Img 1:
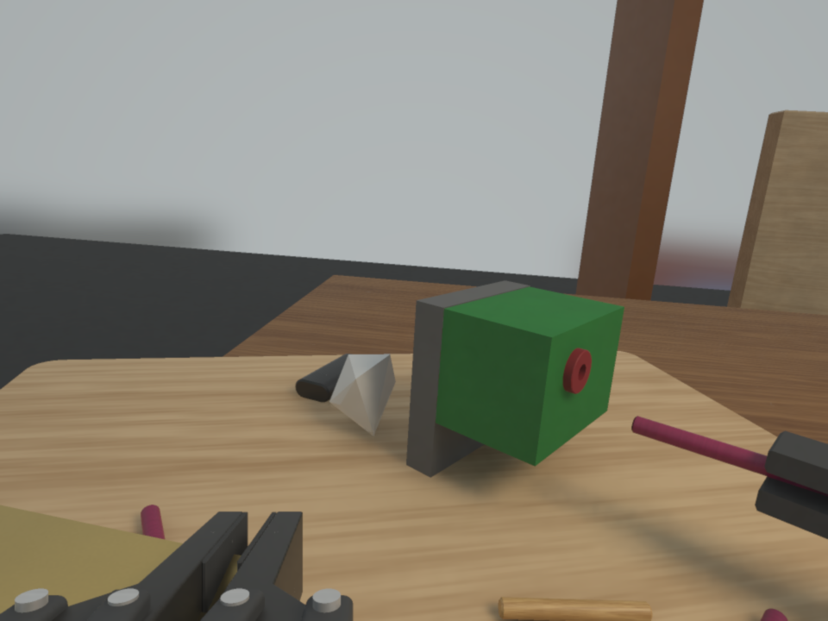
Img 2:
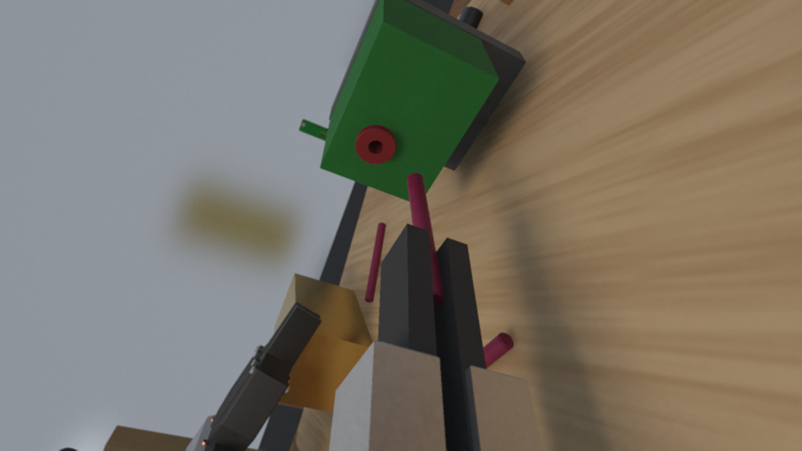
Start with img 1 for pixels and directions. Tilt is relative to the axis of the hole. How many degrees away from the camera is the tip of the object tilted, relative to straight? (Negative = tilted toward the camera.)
-3.3°
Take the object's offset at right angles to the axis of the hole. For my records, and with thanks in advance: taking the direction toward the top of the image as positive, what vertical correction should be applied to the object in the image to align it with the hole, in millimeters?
+14 mm
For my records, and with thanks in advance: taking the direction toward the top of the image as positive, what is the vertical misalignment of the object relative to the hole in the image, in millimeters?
-14 mm
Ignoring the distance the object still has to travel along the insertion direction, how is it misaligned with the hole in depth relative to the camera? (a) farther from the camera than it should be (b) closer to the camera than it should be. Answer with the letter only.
a
